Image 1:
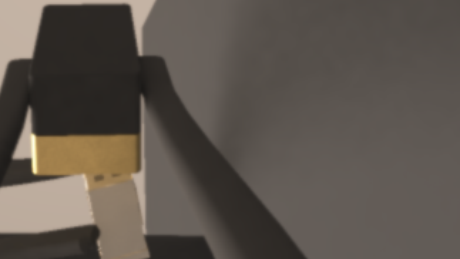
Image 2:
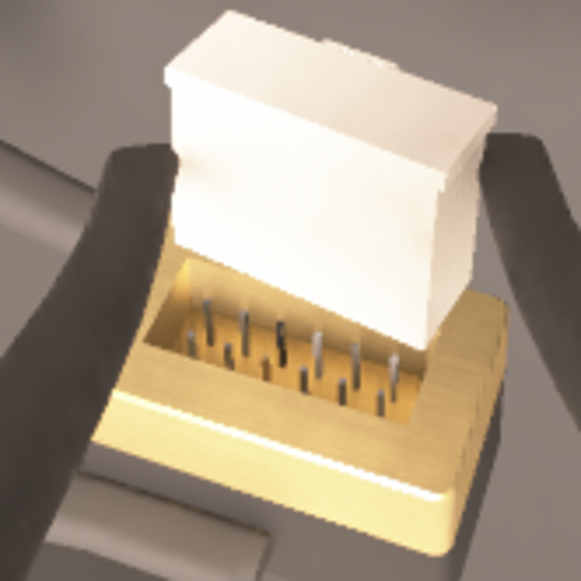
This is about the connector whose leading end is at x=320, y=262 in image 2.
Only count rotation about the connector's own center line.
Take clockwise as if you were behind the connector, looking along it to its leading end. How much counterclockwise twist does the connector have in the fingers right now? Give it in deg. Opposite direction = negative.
-30

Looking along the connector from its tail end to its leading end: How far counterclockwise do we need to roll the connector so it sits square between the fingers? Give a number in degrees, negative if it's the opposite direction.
30

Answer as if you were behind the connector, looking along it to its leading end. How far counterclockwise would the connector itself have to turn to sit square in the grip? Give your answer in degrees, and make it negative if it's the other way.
30

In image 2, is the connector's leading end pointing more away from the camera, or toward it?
away

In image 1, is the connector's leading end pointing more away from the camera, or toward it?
toward

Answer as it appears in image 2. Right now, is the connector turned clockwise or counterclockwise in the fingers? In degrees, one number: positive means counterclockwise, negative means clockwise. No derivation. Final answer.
-30
